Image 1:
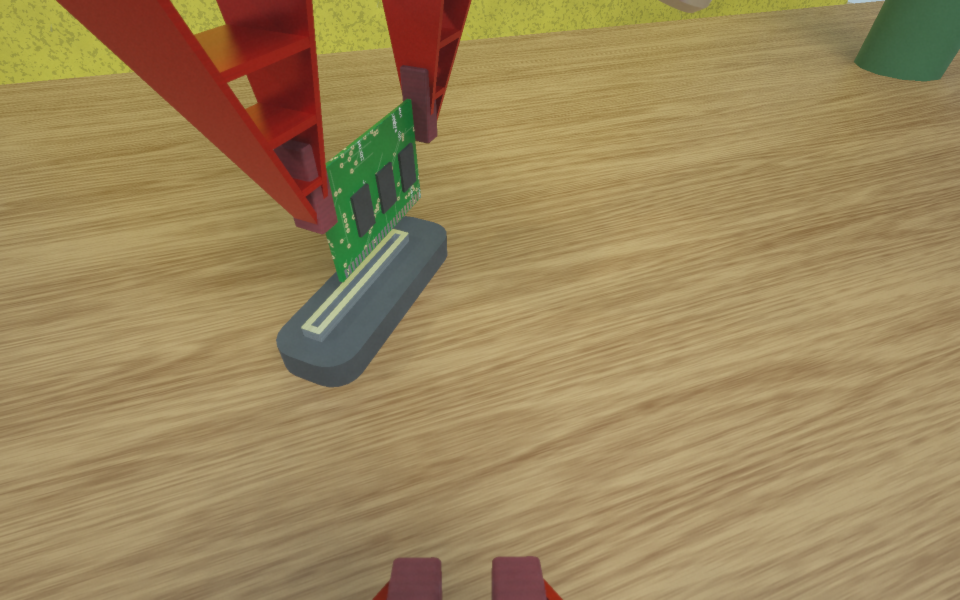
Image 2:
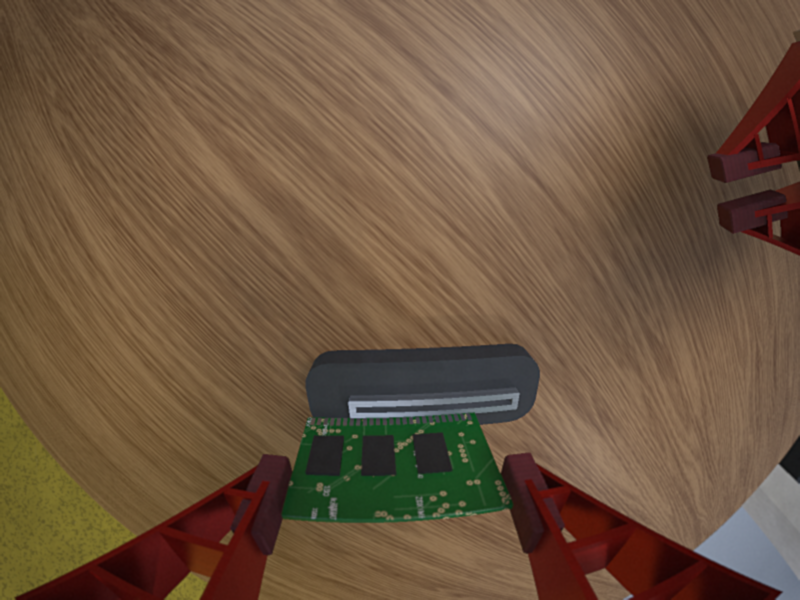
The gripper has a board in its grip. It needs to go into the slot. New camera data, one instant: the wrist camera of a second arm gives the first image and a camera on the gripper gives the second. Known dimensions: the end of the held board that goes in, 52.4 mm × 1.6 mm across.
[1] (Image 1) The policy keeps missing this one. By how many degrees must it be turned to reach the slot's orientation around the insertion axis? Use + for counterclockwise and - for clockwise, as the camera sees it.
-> 2°

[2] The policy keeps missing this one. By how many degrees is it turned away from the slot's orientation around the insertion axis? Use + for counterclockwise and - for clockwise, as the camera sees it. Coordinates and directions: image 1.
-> -2°

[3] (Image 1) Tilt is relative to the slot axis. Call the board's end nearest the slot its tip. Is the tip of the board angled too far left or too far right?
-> Too far right

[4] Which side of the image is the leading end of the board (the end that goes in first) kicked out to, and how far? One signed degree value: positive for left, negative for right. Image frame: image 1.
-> -2°

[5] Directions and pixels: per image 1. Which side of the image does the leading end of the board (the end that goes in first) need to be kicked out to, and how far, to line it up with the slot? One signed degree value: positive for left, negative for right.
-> 2°

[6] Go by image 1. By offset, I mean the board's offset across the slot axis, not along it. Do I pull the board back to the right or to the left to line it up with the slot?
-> left

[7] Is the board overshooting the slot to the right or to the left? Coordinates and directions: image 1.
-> right

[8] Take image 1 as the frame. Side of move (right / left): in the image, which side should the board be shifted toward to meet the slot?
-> Left

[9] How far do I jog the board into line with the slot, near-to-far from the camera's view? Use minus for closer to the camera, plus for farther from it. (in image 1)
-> -10.5 mm

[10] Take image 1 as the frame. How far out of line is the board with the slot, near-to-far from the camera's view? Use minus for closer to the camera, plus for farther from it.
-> +10.5 mm

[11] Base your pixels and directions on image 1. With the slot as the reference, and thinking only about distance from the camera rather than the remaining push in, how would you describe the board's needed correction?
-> Closer to the camera

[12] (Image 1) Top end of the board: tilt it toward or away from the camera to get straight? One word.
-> away

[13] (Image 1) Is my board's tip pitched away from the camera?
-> Yes.
